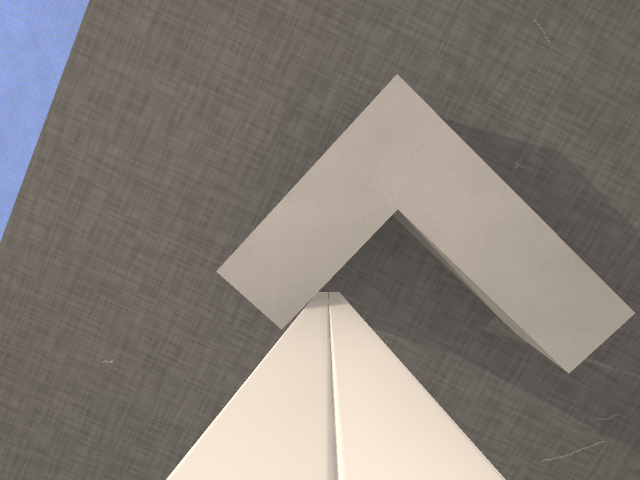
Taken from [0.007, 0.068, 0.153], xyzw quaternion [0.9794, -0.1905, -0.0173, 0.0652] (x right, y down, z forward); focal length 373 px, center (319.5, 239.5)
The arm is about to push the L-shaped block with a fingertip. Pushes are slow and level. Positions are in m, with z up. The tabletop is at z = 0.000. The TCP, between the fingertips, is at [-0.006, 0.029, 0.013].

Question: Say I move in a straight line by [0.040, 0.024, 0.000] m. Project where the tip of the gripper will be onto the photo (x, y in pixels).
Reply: [403, 197]

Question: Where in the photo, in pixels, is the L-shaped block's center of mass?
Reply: [413, 229]

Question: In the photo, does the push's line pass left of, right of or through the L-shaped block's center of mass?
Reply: Left of it

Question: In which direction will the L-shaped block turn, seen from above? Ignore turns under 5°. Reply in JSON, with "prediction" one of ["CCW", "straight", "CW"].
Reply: {"prediction": "CW"}
